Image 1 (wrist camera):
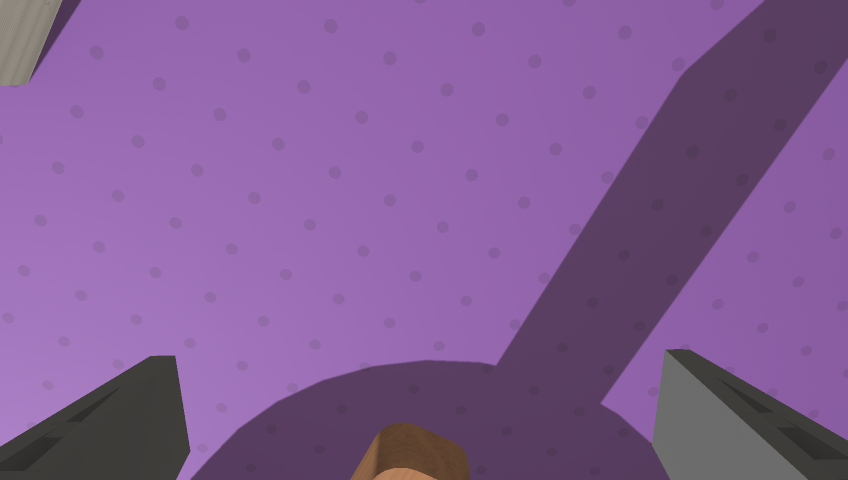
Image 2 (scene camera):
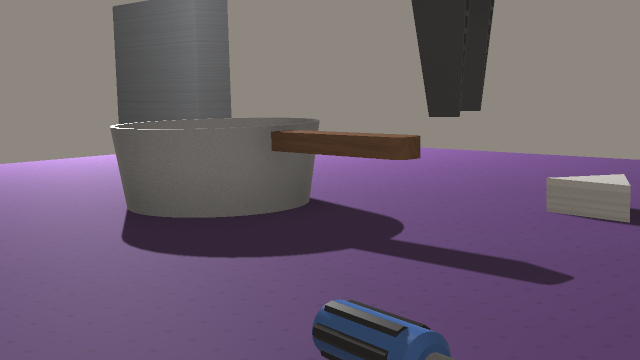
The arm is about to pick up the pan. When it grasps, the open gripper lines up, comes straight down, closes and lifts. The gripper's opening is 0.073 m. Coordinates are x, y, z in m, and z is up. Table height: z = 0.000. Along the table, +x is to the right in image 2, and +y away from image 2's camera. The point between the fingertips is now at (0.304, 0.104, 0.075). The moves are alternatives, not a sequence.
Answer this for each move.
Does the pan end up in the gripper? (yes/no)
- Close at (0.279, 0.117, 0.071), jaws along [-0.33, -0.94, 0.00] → no
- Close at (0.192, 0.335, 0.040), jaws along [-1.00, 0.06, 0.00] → no
